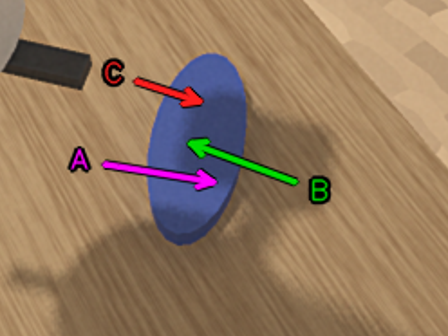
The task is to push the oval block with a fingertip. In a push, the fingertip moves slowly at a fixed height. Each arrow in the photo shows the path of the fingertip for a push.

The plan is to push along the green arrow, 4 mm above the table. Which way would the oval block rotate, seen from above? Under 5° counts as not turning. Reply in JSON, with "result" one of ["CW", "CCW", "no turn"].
{"result": "no turn"}
